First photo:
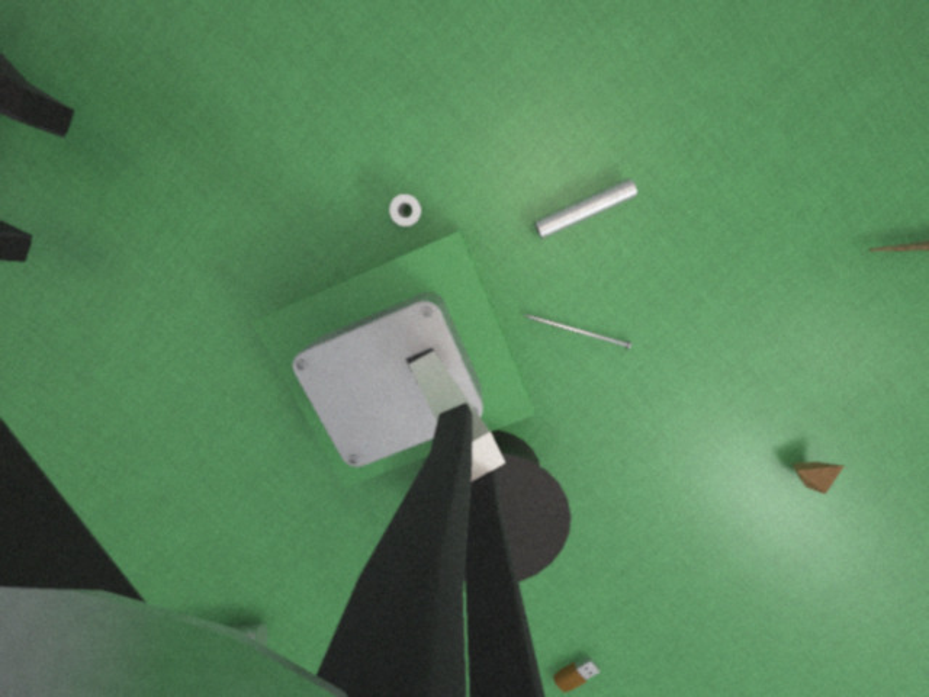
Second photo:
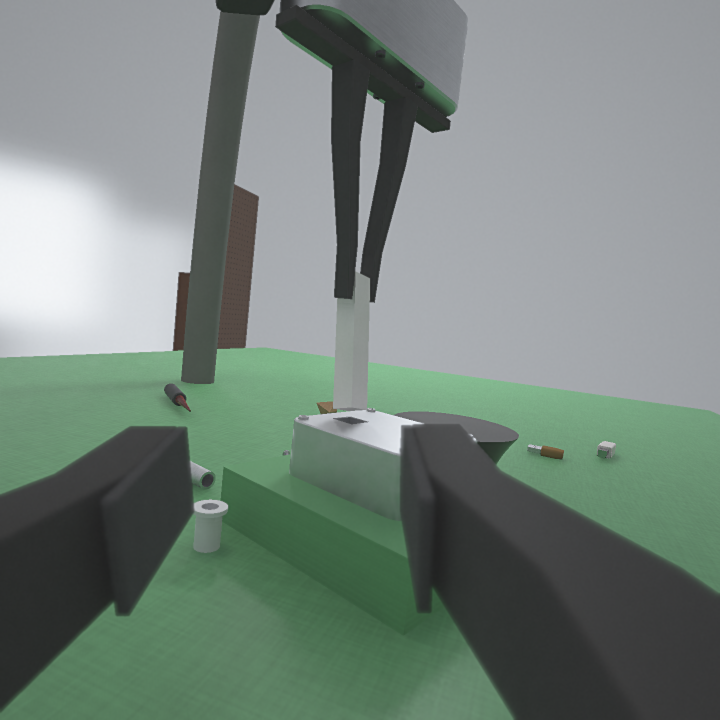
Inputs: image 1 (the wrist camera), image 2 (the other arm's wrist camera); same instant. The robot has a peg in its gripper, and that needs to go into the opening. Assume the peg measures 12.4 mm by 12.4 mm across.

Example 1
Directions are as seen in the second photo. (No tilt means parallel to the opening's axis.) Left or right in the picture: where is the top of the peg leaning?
Left
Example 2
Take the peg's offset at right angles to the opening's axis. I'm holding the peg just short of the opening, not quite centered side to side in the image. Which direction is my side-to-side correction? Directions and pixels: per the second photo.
Rightward.
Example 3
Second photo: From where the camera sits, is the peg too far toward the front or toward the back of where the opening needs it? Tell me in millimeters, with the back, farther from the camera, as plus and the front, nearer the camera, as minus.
+1.2 mm
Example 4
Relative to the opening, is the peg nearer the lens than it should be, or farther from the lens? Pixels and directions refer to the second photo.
Farther
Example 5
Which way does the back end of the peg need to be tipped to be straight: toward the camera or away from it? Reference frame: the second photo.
The back end needs to be tipped toward the camera.
